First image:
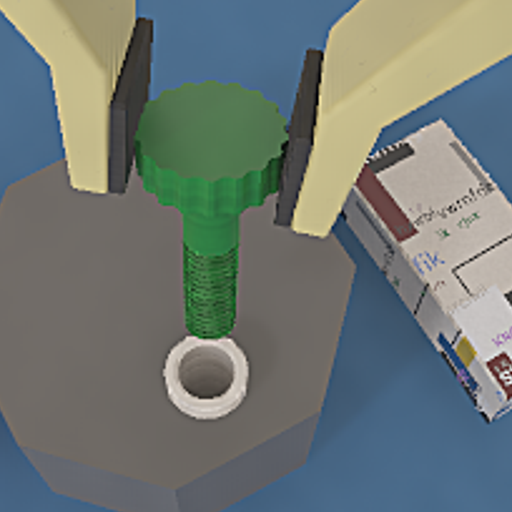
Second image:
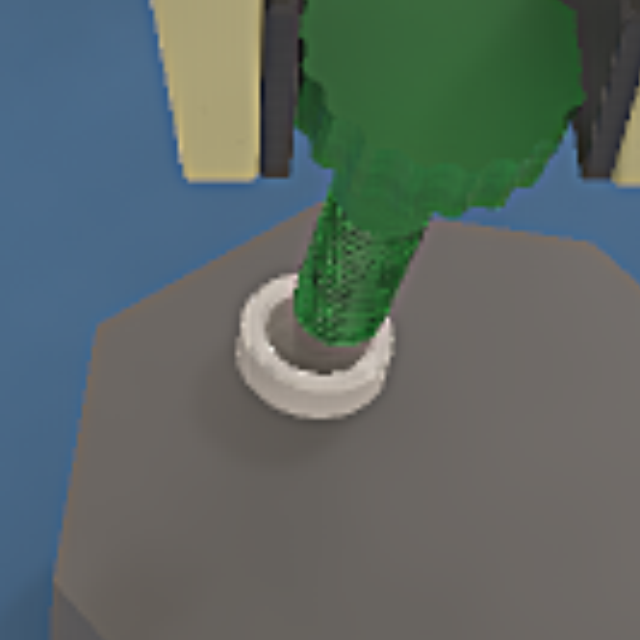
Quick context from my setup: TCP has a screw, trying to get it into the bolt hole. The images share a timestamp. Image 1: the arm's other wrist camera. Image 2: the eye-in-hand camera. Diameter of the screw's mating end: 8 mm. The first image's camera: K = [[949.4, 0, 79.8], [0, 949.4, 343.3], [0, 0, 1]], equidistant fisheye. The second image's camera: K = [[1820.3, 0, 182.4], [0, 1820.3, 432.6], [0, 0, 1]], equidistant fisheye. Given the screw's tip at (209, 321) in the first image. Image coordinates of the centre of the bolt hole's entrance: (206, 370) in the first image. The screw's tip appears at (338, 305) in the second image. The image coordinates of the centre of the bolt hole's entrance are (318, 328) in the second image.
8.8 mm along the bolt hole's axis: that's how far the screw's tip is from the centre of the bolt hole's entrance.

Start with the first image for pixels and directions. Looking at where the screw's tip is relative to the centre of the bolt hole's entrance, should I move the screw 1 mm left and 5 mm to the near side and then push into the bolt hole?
No. Tilt the screw's back end 2.7 deg left and 14.2 deg to the near side, pivoting on its tip. Then make that move, and push it straight in.
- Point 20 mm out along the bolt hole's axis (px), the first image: (202, 320)
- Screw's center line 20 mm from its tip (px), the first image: (210, 232)
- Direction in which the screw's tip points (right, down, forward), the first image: [0.10, 0.59, 0.80]
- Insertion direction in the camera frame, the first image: [0.15, 0.38, 0.91]
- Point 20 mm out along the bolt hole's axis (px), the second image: (355, 168)
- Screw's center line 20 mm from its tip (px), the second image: (386, 186)
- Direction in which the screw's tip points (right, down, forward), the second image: [-0.10, 0.37, 0.92]
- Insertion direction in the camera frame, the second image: [-0.09, 0.59, 0.80]
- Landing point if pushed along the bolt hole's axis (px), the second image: (322, 371)
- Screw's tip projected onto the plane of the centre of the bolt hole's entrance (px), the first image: (211, 343)
